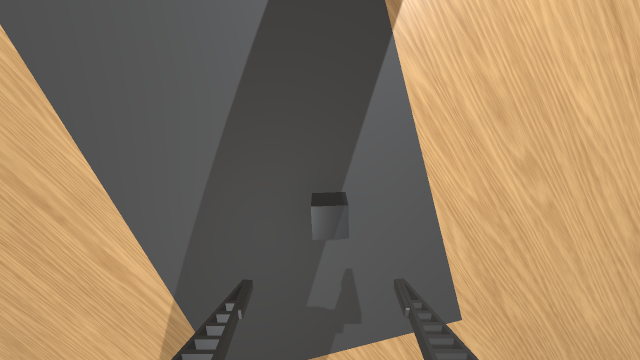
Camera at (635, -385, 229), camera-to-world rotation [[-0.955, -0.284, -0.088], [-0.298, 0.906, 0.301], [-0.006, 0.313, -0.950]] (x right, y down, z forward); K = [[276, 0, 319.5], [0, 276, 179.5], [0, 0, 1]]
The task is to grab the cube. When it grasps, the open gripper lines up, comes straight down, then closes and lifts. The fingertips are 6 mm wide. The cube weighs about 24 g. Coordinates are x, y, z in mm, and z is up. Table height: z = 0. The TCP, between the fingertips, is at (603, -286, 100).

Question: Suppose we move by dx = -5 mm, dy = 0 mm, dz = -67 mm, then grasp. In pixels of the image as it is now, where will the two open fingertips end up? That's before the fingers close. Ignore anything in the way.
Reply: (278, 229) and (378, 228)

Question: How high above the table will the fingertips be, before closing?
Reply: 34 mm

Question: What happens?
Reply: The fingers miss it, and close on air.
